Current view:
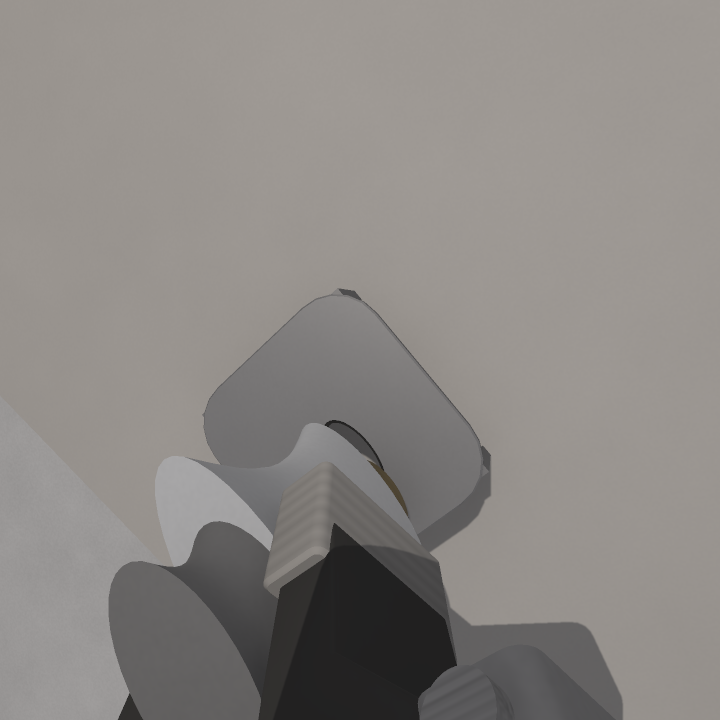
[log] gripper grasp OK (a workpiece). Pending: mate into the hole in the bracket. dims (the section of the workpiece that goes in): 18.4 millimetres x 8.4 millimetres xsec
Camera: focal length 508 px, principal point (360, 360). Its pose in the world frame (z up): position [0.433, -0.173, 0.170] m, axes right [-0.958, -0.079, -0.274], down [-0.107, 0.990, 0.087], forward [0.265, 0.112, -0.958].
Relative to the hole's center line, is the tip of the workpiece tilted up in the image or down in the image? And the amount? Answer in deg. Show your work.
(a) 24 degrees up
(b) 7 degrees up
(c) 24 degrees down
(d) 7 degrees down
Tip at (381, 493)
50 mm back along its center line: (297, 574)
If it were straight, that would be at (294, 618)
The difference has a component of 42.8 px up in the image
At about 7.08 px/mm, that's 42.8 / 7.08 = 6.0 mm
Its rear end leans asin(6.0 / 50) = 7° that way, so its tip points down in the image
So: d
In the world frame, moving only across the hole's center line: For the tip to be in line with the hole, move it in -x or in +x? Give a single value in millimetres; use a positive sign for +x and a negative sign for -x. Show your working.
Move right ≈ -7.0 mm, along [-1.00, -0.08, 0.00]
Move down in the image ≈ -7.8 mm, along [-0.08, 1.00, 0.00]
x: -7.0 × -1.0 + -7.8 × -0.08 = 7.6 mm
So: 7.6
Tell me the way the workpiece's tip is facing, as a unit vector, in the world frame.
[0.00, 0.12, -0.99]
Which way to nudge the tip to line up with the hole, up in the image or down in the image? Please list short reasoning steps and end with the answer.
Tip at (381, 493), hole at (353, 456)
Gap along the axis ≈ 1.0 mm
Pushed straight in, it lands at (382, 491)
Its miss has a component of 32.6 px down in the image
Scale that way ≈ 4.2 px/mm
Offset = 32.6 / 4.2 = 7.8 mm
So: Up
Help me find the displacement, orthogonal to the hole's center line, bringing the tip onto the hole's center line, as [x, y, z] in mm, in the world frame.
[7.6, -7.2, 0.0]
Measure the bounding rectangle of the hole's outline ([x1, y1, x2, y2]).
[325, 423, 382, 490]
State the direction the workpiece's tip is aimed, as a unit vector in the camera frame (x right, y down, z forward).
[0.27, 0.03, 0.96]
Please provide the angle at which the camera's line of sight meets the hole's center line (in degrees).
23 degrees
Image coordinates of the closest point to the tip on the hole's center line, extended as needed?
(352, 457)
